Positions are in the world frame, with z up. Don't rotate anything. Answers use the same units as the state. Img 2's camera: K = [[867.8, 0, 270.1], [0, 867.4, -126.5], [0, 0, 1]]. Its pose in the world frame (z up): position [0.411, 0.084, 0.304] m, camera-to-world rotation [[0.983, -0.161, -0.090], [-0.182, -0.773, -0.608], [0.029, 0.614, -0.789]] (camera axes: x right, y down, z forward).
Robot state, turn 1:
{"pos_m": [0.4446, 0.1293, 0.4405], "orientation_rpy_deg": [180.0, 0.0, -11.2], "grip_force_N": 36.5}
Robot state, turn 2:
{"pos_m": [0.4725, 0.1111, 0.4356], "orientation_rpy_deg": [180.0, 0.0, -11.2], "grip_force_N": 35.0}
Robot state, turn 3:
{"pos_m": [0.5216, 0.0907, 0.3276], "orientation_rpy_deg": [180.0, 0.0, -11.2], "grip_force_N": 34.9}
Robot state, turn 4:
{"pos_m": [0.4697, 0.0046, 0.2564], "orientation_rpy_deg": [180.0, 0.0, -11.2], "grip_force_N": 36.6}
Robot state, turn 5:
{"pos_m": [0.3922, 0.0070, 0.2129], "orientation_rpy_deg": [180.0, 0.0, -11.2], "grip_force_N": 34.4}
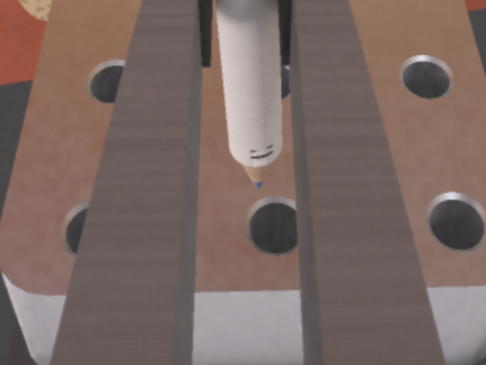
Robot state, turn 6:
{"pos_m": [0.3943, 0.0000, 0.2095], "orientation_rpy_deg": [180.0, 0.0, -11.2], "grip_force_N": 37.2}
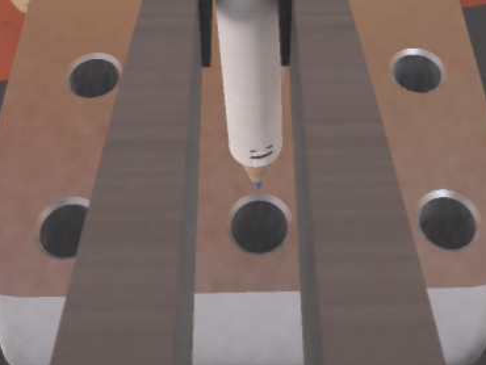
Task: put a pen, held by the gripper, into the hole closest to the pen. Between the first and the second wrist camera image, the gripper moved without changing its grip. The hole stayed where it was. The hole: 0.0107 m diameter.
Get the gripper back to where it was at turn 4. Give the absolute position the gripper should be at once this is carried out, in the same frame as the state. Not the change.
[0.4697, 0.0046, 0.2564]

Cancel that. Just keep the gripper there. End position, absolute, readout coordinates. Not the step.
[0.3943, 0.0000, 0.2095]
